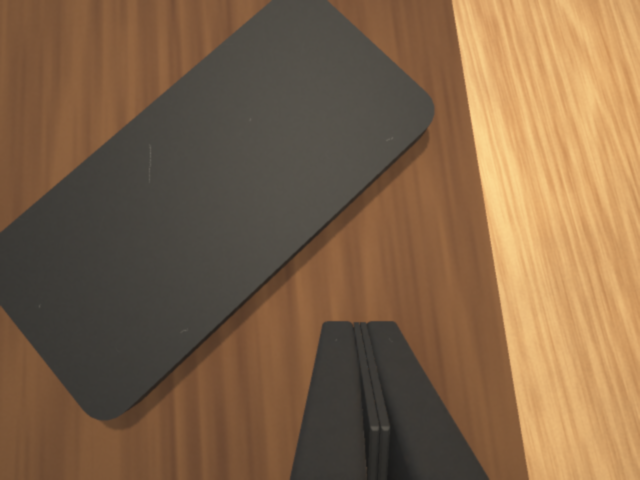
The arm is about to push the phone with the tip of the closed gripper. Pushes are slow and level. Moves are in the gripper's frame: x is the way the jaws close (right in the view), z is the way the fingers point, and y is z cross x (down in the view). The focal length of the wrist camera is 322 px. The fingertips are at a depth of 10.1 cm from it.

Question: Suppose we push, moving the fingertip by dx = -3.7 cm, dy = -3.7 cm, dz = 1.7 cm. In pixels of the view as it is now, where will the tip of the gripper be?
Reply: (244, 224)

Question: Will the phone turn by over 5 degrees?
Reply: No.
